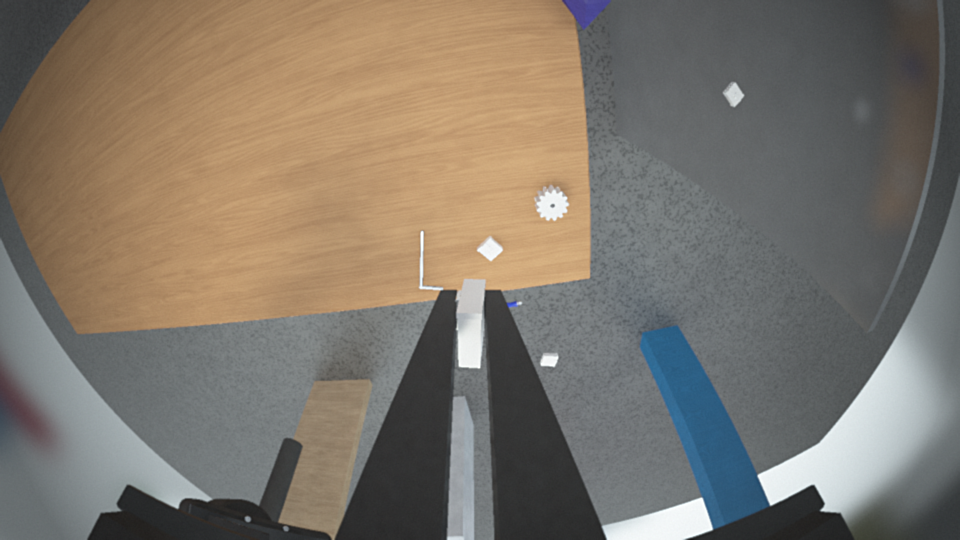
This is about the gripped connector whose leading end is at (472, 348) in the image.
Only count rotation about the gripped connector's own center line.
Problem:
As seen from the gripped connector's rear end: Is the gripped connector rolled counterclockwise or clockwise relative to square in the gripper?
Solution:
clockwise
